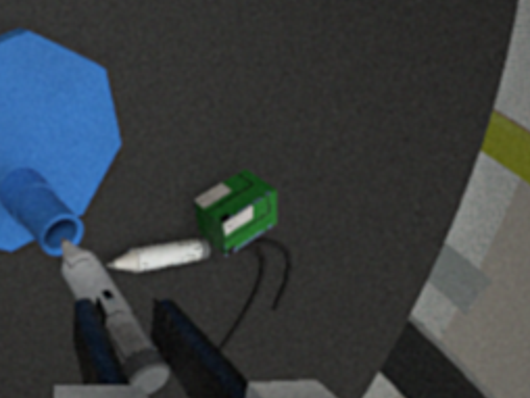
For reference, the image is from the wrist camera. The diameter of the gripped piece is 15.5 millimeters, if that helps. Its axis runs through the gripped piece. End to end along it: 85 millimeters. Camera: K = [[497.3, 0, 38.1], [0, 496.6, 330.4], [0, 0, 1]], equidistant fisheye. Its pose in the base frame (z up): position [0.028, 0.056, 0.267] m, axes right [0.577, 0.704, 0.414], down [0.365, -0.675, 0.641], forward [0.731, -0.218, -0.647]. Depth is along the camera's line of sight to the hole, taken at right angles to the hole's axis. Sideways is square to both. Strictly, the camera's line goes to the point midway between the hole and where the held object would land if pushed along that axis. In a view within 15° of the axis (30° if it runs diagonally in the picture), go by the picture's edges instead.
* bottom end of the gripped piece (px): (62, 239)
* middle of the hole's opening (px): (62, 235)
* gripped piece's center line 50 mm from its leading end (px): (108, 312)
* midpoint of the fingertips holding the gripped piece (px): (124, 323)
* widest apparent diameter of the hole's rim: 36 px
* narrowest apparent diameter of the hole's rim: 26 px
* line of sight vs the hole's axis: 43°
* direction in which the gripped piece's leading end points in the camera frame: [-0.30, -0.67, 0.67]
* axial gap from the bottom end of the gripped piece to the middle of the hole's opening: 2 mm
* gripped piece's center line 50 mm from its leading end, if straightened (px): (121, 308)
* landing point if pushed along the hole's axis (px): (60, 236)
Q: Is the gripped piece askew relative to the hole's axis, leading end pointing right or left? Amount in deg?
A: right, 6°
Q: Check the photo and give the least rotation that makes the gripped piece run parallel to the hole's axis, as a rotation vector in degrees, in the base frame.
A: [-5, 4, 0]
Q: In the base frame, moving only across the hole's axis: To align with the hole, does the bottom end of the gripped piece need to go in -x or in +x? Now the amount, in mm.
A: +x, 1 mm
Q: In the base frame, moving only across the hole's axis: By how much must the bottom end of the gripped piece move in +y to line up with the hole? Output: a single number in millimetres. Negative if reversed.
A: 1
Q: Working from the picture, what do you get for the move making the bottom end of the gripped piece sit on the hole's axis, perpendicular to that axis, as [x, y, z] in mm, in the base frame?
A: [0.8, 1.0, 0.0]
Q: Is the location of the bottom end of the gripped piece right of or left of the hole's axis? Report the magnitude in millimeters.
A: left, 1 mm
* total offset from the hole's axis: 1 mm
